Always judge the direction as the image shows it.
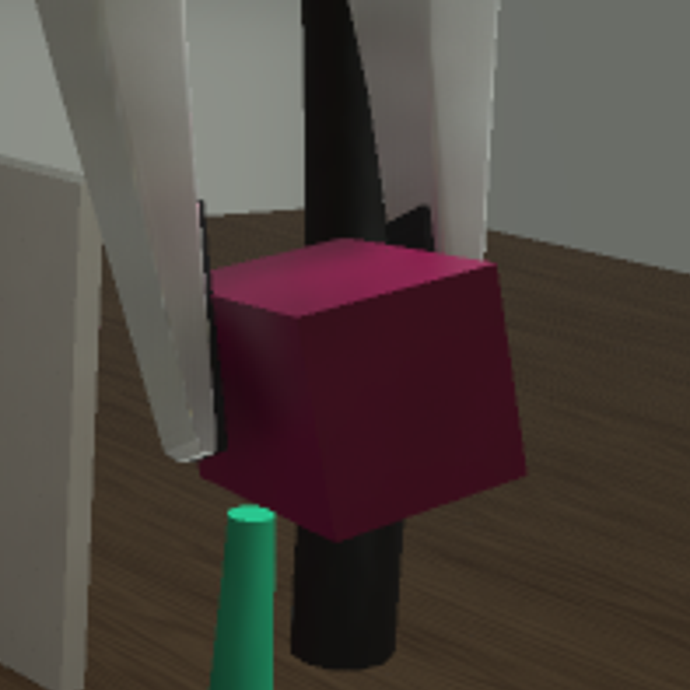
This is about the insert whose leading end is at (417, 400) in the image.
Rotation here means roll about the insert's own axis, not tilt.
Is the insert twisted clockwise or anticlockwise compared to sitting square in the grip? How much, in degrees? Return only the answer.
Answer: 13 deg anticlockwise
